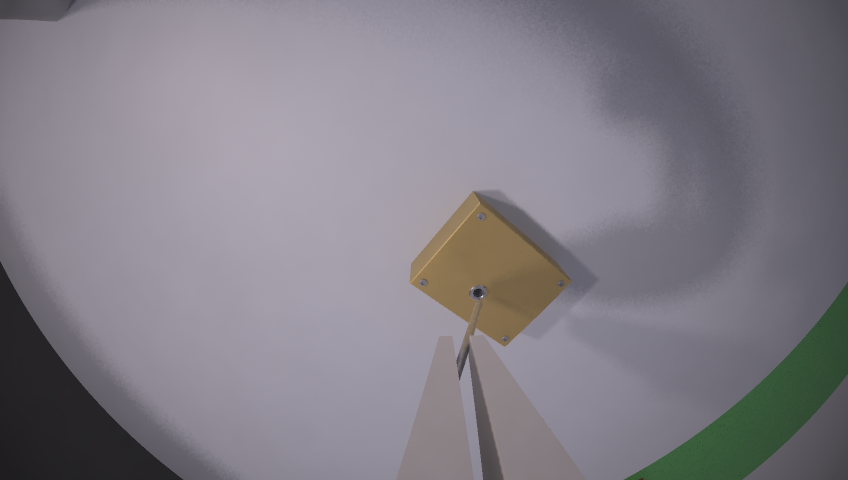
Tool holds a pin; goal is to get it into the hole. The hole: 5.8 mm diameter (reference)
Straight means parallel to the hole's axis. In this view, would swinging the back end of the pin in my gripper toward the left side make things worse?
Yes
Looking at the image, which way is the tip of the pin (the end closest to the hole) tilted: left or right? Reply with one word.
right
